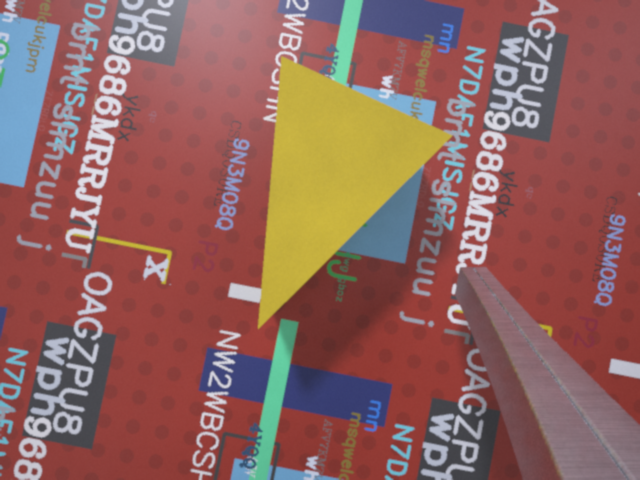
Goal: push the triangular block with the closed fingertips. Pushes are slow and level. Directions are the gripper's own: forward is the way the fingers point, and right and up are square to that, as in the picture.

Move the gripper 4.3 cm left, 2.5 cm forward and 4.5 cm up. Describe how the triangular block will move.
It slides, and turns counterclockwise by about 45° (seen from above).

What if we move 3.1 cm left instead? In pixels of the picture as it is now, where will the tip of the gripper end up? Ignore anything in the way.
[378, 279]

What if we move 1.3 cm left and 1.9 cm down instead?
[423, 324]

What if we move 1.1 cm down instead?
[463, 304]
